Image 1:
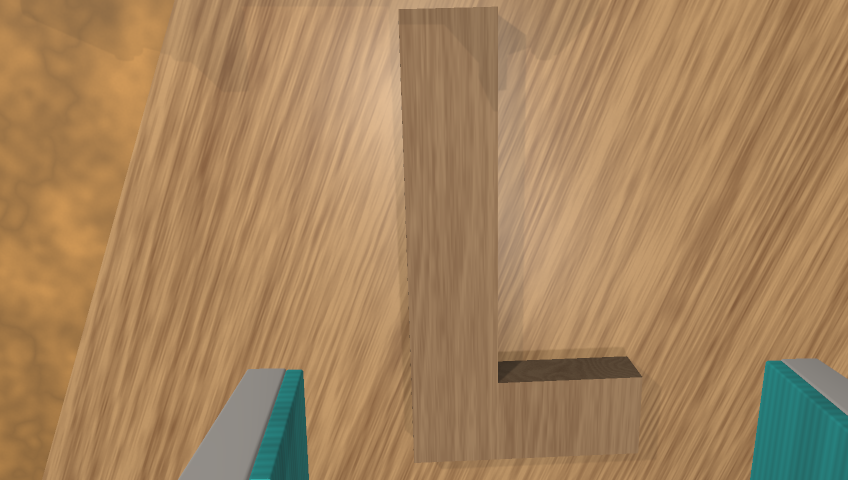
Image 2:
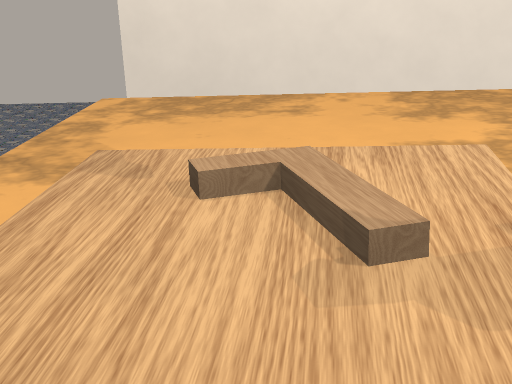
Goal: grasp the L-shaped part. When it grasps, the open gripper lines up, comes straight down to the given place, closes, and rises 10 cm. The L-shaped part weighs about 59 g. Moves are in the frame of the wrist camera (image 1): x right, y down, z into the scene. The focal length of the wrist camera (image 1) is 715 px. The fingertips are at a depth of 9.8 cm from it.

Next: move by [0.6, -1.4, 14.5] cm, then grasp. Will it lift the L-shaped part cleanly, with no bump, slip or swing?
Yes.
